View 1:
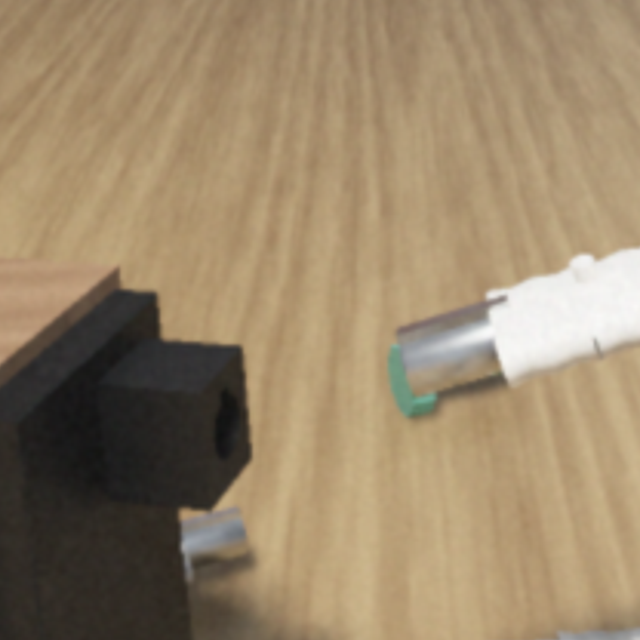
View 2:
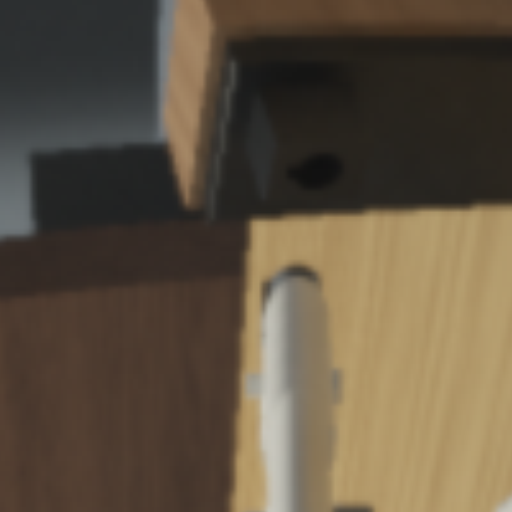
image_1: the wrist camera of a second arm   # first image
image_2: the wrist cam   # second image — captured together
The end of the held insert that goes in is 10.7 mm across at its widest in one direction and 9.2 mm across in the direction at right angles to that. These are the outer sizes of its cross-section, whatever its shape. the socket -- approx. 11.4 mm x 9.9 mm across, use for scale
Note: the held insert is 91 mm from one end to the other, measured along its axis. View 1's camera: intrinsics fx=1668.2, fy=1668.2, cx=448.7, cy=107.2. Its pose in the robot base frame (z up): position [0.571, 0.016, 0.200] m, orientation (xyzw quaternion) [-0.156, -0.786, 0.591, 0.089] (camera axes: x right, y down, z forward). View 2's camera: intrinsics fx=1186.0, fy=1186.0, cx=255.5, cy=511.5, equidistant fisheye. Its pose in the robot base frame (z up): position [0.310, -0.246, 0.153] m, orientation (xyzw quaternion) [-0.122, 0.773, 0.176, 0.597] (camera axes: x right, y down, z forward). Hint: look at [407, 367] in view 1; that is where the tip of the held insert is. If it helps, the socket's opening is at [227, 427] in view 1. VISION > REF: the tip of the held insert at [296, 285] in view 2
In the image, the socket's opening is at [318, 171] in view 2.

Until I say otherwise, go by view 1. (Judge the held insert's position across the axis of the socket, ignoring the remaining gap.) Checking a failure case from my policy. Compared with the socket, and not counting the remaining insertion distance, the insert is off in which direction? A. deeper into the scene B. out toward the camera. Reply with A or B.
B
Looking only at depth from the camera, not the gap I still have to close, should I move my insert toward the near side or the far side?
Toward the far side.
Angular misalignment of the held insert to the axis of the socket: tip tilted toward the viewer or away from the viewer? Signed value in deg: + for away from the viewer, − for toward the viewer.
-7
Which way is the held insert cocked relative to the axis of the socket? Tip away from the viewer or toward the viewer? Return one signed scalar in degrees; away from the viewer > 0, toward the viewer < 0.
-7
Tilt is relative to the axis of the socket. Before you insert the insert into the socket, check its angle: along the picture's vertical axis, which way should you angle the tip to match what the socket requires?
Up
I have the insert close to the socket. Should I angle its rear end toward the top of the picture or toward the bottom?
Bottom
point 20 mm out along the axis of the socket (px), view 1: [351, 438]
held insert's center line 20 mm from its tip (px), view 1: [538, 327]
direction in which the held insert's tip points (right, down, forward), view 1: [-0.95, 0.30, 0.07]
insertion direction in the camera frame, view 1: [-0.96, -0.04, 0.27]
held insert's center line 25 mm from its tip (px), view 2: [298, 370]
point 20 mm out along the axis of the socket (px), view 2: [346, 247]
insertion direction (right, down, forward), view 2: [-0.22, -0.86, 0.47]
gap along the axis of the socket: 29.0 mm
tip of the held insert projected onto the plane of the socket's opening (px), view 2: [259, 170]
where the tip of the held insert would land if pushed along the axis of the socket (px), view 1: [223, 352]
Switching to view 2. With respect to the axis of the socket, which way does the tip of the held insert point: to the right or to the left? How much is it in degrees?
8° right
